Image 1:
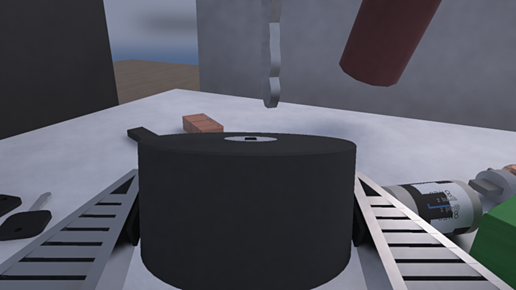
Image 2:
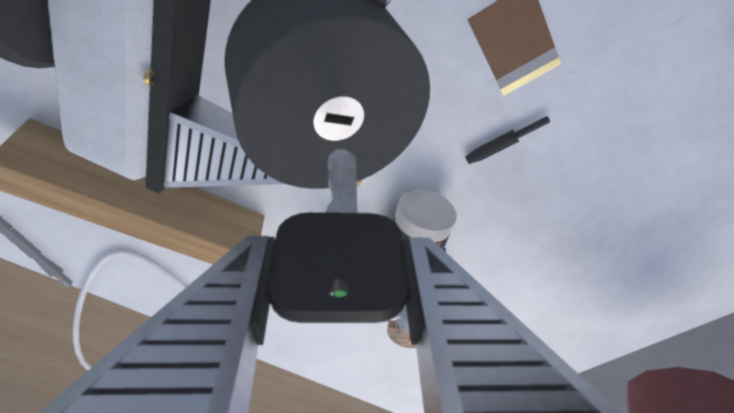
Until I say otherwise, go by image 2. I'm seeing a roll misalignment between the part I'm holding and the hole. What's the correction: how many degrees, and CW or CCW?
17° CW
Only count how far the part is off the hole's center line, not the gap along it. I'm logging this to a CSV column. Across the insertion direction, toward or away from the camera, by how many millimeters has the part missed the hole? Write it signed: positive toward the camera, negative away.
-3.8
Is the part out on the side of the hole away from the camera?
Yes
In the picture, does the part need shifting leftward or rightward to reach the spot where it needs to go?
It needs shifting rightward.
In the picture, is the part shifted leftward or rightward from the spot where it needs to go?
It's shifted leftward.
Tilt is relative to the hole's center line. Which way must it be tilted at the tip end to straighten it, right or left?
left
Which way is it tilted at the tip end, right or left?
right
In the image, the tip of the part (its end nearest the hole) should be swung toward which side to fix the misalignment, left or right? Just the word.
left
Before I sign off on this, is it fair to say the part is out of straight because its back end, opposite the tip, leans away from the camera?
No
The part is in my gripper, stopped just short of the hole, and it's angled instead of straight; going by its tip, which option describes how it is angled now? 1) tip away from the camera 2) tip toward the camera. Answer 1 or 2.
1
